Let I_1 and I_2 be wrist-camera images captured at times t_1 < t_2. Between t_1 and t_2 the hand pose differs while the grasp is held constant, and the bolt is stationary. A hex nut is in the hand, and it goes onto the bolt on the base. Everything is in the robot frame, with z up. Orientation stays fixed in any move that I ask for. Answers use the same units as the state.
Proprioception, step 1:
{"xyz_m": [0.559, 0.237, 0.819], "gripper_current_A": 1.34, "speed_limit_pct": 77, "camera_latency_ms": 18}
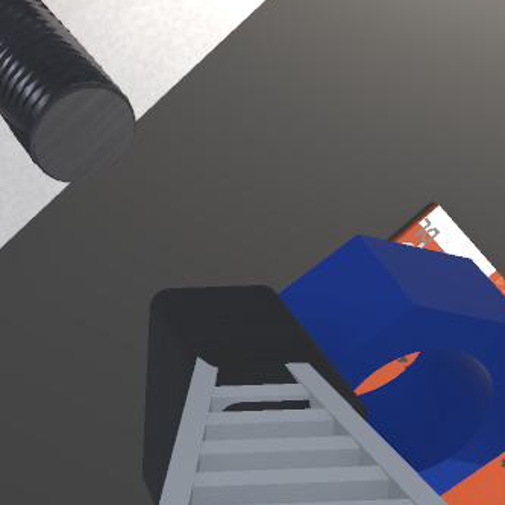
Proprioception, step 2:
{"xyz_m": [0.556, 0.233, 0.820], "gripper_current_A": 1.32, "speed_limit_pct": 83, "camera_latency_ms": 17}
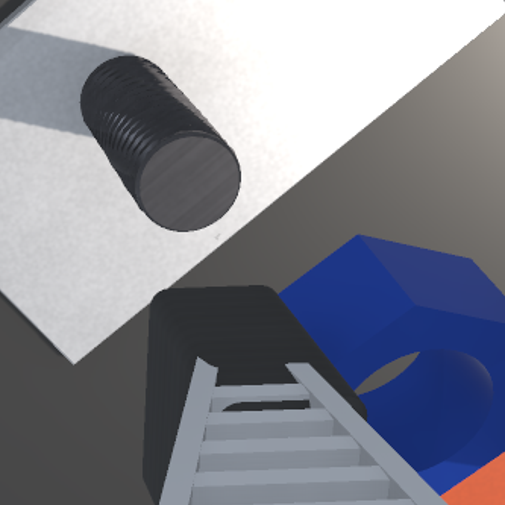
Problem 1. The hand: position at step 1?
[0.559, 0.237, 0.819]
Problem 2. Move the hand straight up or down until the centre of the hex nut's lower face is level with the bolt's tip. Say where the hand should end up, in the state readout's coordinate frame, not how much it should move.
[0.556, 0.233, 0.780]
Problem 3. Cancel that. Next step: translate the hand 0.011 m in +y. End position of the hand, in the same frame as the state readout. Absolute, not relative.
[0.556, 0.244, 0.820]
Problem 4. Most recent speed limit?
83%
